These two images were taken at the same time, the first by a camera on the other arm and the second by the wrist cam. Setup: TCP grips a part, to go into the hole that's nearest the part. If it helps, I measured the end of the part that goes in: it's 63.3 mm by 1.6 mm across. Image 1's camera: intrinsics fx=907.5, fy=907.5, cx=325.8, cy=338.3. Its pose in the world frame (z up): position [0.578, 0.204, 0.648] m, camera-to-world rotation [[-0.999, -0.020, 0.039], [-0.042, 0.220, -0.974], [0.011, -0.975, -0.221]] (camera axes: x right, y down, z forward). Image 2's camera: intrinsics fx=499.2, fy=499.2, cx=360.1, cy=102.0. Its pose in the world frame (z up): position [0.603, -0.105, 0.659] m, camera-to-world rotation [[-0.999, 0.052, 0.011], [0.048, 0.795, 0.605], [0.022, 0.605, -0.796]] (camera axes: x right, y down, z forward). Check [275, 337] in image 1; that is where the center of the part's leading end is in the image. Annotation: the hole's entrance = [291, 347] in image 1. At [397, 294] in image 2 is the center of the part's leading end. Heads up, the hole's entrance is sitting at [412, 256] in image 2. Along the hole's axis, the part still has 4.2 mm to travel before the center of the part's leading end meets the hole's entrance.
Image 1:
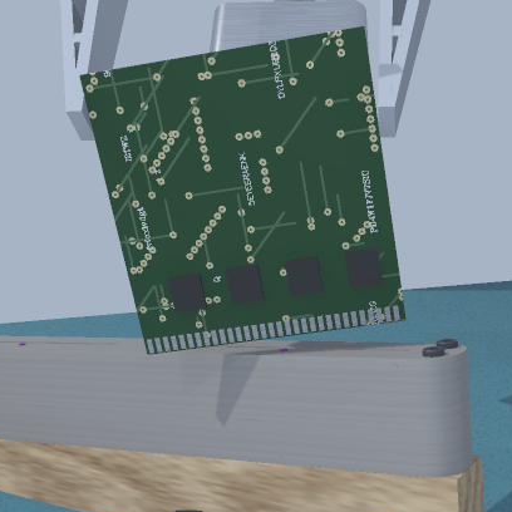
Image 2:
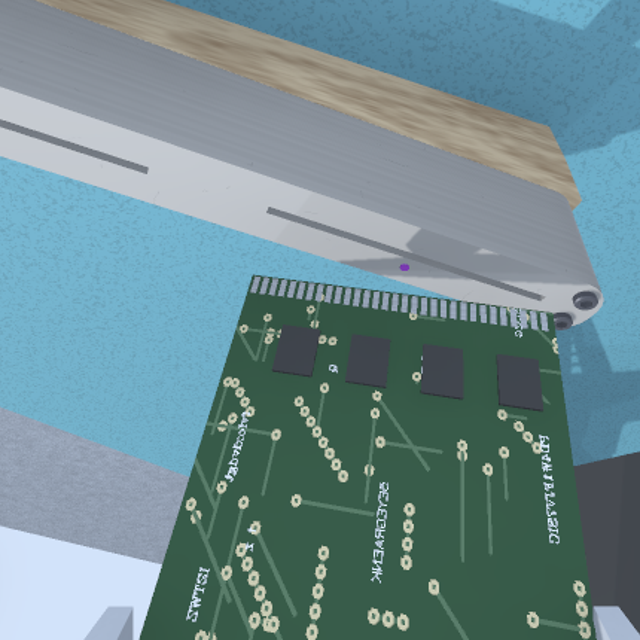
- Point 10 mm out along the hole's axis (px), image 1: [288, 308]
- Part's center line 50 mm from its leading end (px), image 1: [234, 127]
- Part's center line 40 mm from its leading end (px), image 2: [374, 542]
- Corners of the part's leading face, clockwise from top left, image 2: [257, 274], [547, 311], [545, 314], [258, 278]
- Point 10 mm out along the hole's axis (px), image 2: [413, 299]
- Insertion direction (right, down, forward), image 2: [0.07, -0.57, 0.82]
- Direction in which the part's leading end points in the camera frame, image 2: [0.14, -0.69, 0.71]
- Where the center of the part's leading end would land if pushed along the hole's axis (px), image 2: [397, 277]
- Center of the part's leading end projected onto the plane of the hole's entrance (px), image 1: [276, 354]

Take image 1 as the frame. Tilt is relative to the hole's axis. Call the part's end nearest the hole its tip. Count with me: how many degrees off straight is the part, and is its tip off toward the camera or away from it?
8.7 degrees, away from the camera.

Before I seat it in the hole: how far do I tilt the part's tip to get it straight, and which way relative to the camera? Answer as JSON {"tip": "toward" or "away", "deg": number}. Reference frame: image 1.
{"tip": "toward", "deg": 8.7}

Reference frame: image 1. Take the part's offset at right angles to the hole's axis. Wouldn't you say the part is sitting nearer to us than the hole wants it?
Yes

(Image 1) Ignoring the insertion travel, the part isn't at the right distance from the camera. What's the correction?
Move it farther from the camera.

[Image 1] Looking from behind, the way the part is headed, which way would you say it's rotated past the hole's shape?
Counterclockwise.

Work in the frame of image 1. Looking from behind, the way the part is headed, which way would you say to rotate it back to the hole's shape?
Clockwise.

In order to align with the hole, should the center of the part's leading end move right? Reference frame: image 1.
Yes

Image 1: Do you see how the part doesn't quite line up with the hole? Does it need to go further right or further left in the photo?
It needs to go further right.
